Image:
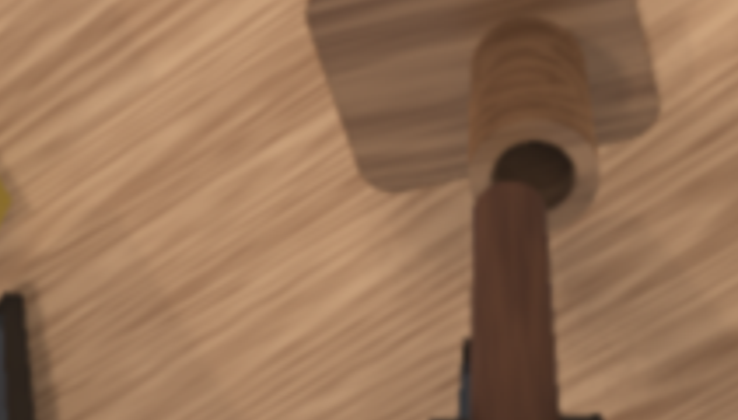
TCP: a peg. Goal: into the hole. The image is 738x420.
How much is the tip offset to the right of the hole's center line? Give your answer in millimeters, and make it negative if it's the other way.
-3
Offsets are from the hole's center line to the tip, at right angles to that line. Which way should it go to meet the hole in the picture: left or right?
Right
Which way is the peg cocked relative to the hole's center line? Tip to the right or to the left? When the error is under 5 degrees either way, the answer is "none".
none
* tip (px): (509, 213)
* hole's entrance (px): (534, 177)
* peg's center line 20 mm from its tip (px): (512, 314)
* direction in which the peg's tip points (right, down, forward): [-0.02, -0.41, 0.91]
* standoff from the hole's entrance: 8 mm
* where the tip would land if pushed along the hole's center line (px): (508, 178)
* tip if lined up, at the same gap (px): (536, 212)
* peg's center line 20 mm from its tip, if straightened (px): (512, 314)
